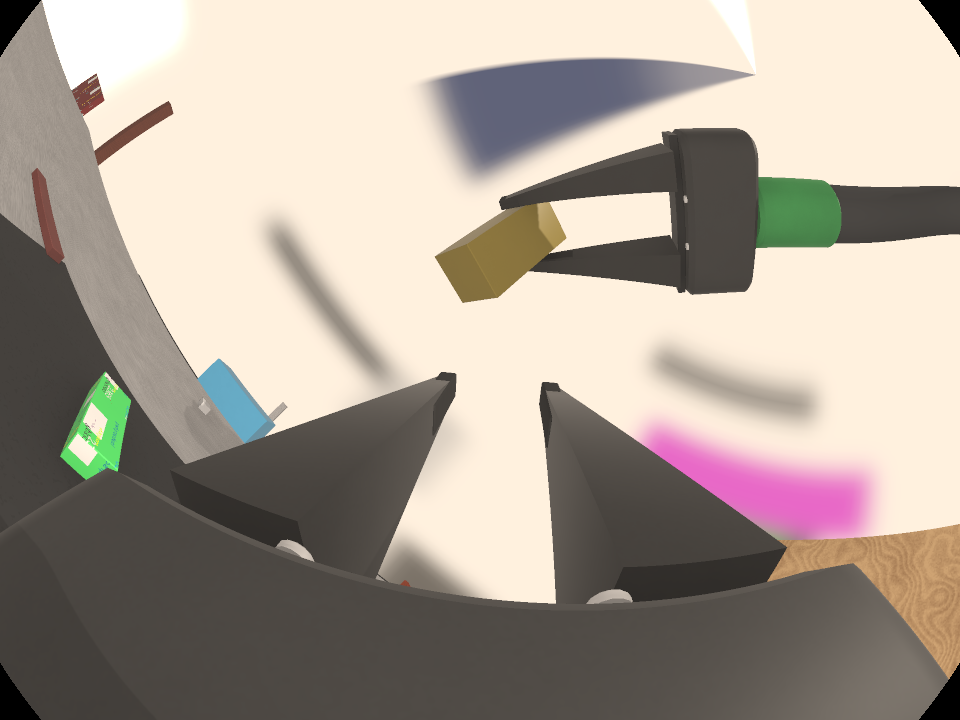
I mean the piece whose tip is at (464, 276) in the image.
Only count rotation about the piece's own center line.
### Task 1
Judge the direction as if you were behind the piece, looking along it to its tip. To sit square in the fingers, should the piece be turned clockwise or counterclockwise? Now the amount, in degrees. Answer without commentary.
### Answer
16 degrees counterclockwise

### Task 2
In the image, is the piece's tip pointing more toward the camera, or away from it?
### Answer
Toward

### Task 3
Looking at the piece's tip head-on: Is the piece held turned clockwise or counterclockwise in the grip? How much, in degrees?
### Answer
16 degrees counterclockwise

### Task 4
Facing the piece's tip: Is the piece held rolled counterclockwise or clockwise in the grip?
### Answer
Counterclockwise
